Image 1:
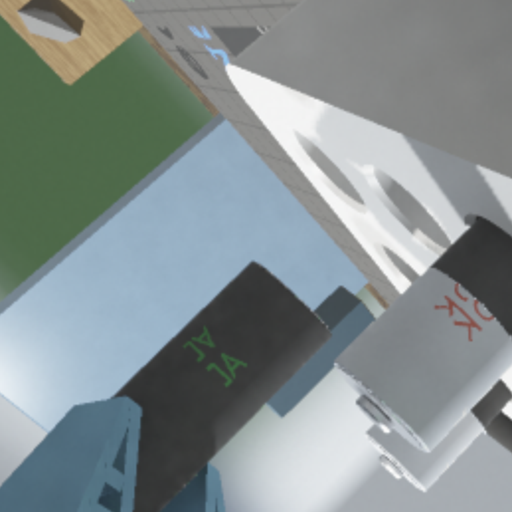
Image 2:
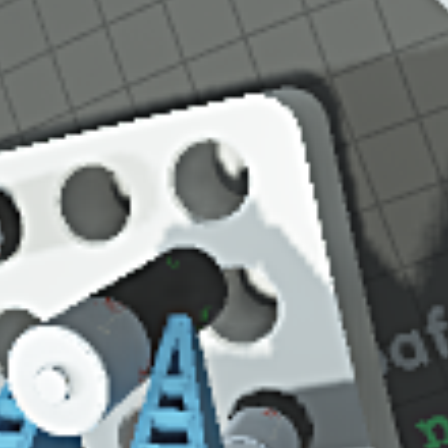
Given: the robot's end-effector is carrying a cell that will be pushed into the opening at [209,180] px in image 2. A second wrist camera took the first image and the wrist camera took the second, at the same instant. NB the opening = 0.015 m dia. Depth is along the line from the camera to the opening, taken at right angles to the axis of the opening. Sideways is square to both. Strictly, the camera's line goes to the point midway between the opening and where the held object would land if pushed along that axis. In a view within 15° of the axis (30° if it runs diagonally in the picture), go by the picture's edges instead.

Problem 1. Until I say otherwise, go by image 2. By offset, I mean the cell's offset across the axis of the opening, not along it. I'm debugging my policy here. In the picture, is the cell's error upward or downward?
Downward
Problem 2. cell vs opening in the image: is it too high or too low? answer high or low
low
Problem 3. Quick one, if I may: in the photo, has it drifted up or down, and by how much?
Down, 14 mm
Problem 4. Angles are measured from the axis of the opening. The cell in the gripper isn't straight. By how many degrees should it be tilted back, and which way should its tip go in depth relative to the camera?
2°, tip away from the camera
